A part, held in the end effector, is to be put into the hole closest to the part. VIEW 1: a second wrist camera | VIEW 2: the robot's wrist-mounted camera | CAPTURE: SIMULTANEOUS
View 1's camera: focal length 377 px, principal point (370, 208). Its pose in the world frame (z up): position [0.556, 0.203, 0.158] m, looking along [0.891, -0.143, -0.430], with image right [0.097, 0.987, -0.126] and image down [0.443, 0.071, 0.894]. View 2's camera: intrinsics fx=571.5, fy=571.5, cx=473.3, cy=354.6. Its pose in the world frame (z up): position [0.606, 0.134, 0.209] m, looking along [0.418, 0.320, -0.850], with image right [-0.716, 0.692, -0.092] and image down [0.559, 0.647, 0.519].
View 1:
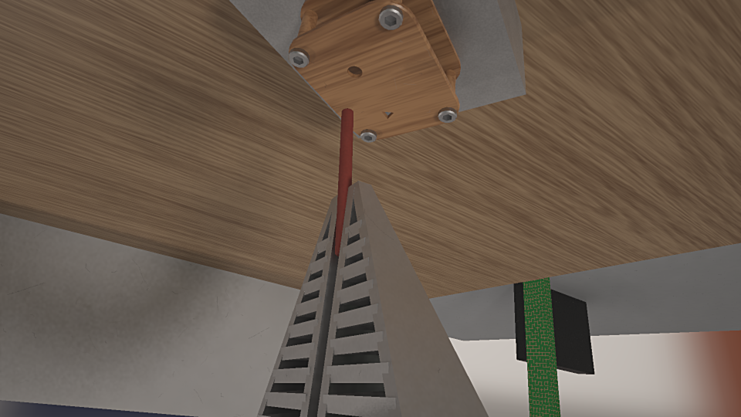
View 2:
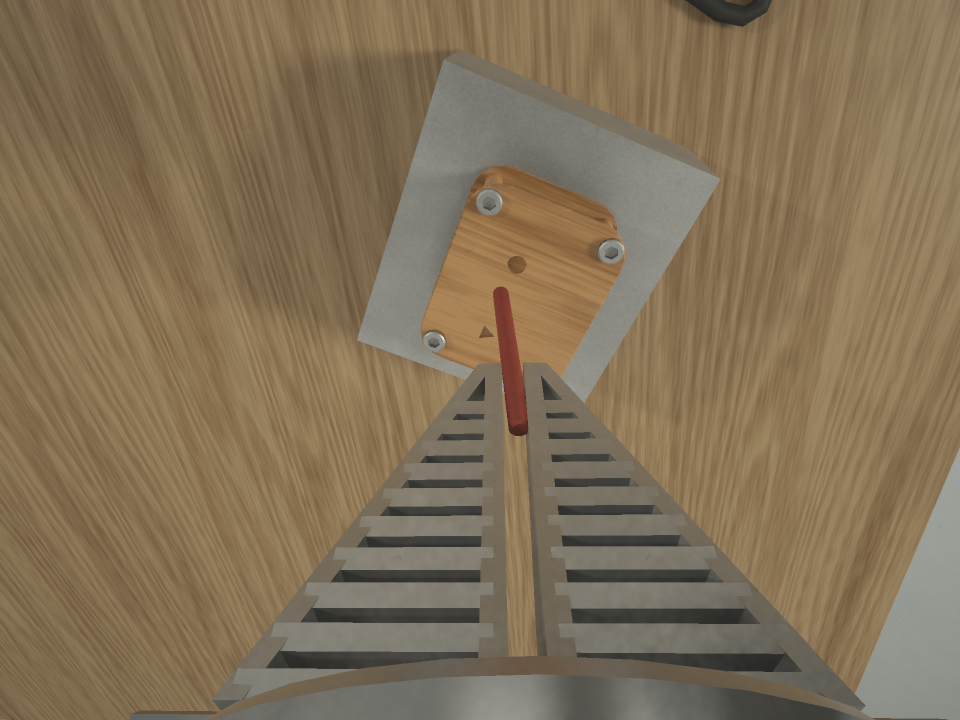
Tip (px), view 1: (347, 111)
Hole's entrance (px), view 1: (354, 72)
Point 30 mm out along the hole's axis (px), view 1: (340, 144)
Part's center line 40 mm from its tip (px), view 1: (343, 218)
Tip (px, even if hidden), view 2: (500, 292)
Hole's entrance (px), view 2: (516, 264)
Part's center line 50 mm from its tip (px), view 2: (519, 425)
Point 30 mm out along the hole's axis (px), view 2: (513, 315)
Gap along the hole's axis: 14 mm
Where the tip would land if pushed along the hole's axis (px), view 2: (503, 271)
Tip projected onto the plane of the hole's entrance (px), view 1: (353, 81)

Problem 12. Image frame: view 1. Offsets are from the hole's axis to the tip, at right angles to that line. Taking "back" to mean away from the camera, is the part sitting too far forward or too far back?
too far back

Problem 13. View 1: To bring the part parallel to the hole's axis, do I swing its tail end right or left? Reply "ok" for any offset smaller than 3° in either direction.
Left

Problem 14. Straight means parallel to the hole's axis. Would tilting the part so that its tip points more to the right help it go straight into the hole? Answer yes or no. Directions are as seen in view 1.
yes

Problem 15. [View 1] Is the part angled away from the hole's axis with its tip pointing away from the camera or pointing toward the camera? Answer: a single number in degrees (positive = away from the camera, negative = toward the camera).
+4

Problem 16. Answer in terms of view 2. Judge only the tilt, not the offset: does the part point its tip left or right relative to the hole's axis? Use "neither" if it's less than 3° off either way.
Left

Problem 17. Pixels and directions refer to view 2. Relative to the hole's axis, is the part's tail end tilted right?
Yes
